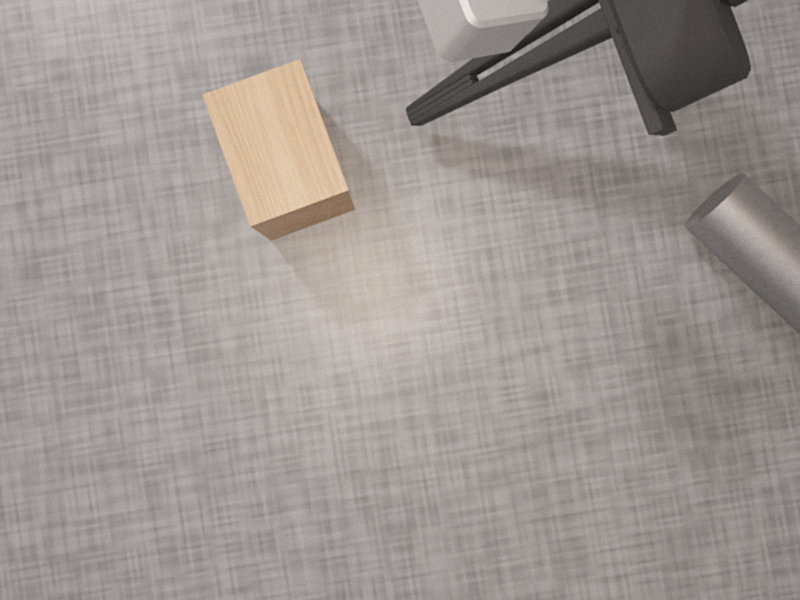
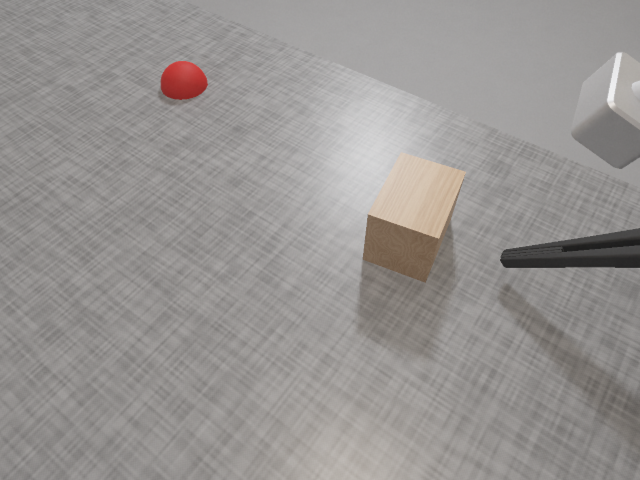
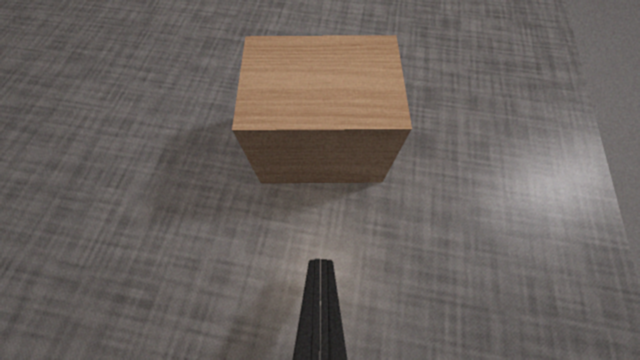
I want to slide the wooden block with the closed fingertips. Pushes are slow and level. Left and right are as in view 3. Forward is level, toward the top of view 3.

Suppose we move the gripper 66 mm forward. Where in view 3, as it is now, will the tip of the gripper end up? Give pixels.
(321, 129)

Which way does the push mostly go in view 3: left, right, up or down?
up

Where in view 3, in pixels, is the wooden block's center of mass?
(321, 117)

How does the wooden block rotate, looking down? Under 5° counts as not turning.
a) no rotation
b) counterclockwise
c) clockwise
a
